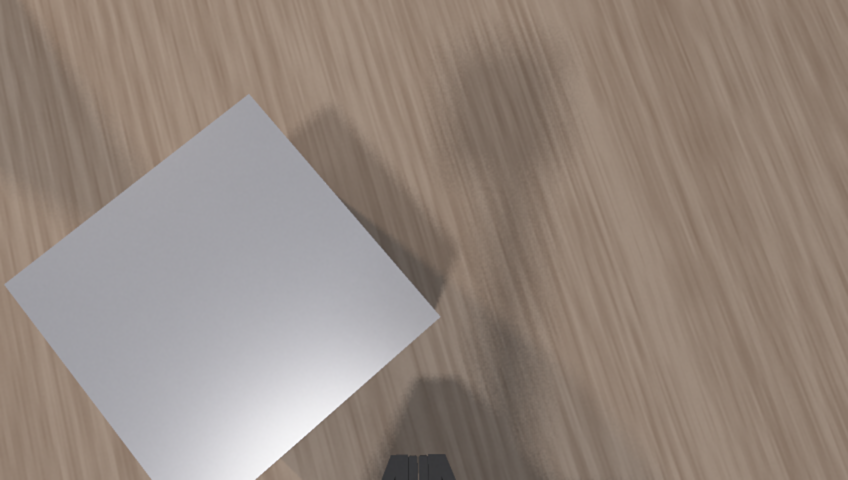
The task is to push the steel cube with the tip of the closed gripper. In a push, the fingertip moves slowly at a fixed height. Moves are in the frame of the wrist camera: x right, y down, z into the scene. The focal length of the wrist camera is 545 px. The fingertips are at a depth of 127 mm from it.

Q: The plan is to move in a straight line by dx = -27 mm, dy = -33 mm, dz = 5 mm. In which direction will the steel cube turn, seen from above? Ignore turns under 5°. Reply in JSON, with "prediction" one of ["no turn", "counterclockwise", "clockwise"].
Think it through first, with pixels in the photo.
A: The push goes from (418, 470) to (307, 324).
In the photo, it goes mostly up.
The center of mass is at (264, 305). Projected to the push's height, it's at (260, 304).
The push's line passes right of the center of mass.
Pushing up, right of the center of mass, turns it counterclockwise.
Answer: {"prediction": "counterclockwise"}

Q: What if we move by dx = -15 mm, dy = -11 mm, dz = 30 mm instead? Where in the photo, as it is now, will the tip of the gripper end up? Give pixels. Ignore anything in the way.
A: (366, 387)

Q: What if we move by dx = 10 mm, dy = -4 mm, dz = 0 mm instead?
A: (463, 453)
